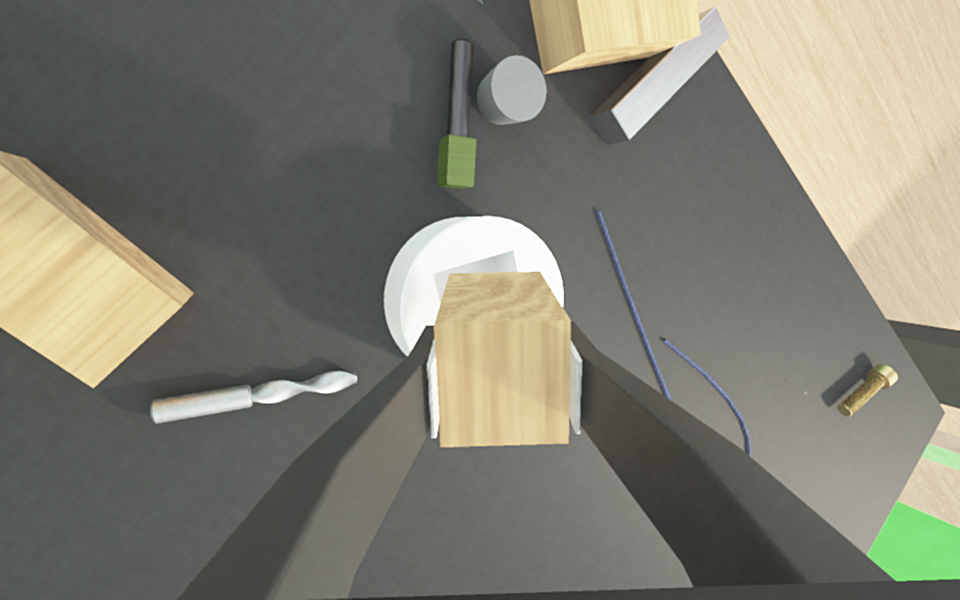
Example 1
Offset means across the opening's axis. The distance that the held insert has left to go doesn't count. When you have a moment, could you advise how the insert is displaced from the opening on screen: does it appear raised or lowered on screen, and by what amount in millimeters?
Lowered, 3.4 mm
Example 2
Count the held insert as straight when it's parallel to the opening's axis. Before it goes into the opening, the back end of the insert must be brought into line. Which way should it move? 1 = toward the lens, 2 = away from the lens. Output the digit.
2
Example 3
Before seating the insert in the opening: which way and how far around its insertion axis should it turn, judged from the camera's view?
counterclockwise 11°
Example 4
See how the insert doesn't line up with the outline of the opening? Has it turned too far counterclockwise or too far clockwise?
clockwise
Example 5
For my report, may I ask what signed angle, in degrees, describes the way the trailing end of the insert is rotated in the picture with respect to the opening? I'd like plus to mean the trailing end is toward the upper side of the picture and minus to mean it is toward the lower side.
-14°
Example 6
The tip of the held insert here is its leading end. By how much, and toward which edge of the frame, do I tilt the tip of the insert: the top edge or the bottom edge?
14° toward the bottom edge
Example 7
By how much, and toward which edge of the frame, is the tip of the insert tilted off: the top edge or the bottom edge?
14° toward the top edge
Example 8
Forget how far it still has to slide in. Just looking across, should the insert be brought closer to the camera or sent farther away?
farther away
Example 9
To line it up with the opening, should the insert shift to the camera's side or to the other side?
the other side
